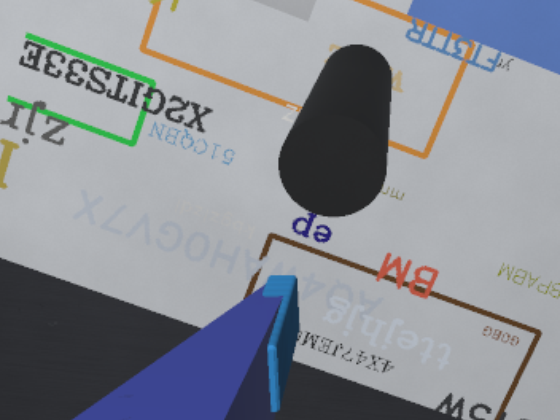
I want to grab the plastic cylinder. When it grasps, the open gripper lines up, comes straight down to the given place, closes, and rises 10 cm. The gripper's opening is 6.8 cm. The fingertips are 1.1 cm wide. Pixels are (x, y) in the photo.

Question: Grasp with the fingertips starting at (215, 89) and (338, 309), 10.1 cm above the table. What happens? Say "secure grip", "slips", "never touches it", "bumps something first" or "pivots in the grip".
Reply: never touches it
